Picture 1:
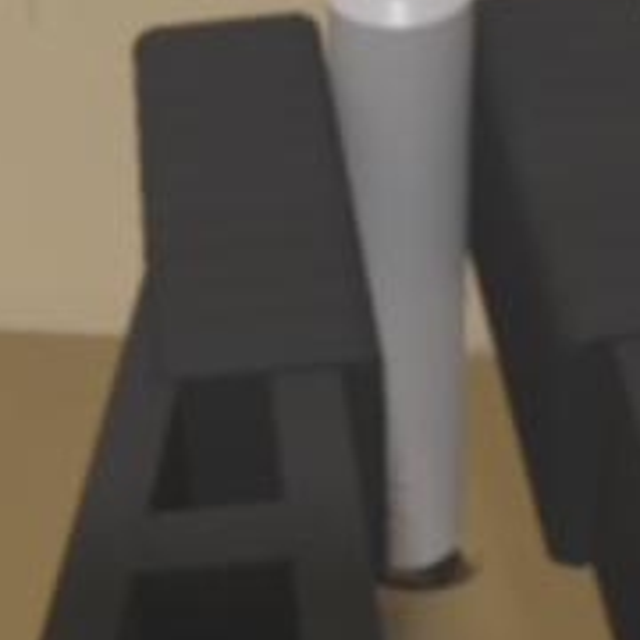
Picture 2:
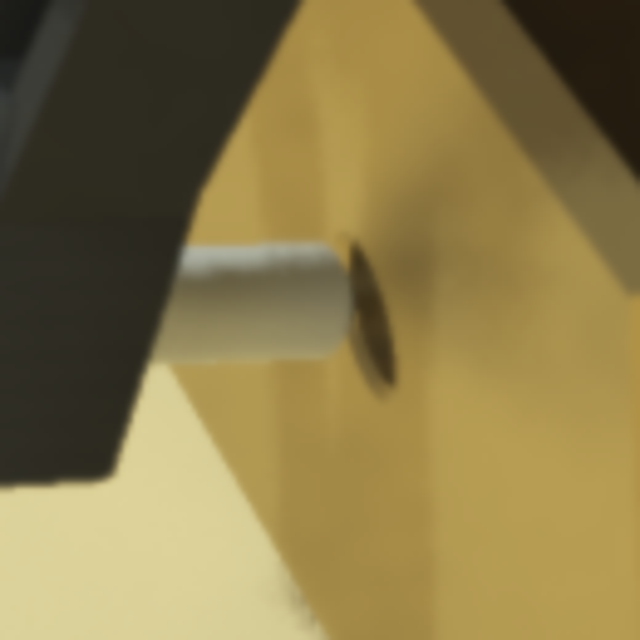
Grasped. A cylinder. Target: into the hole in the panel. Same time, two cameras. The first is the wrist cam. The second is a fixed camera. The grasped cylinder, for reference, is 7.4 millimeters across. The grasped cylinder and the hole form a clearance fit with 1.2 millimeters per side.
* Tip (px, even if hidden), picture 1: (403, 533)
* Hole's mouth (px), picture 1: (398, 549)
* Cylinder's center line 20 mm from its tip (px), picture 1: (401, 307)
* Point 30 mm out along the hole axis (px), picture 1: (455, 112)
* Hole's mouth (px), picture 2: (364, 316)
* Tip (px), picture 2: (329, 300)
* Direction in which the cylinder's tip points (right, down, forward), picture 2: [0.84, 0.03, 0.54]
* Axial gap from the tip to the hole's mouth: 2.4 mm
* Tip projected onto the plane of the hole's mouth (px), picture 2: (363, 291)
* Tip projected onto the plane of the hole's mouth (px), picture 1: (399, 565)

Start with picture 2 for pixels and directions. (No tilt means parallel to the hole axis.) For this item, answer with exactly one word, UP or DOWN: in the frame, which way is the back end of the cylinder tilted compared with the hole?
UP

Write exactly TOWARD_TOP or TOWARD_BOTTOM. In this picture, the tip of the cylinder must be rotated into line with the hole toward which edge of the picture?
TOWARD_TOP

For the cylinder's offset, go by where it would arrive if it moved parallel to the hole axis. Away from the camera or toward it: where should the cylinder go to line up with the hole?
Away from it

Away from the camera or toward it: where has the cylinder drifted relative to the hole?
Toward it

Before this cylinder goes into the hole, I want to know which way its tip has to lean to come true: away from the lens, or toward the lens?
Toward the lens

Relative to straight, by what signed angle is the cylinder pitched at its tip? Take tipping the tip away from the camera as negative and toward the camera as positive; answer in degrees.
-21°

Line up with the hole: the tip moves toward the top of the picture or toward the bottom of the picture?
Down

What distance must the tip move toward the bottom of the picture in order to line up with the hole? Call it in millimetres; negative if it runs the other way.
1.6
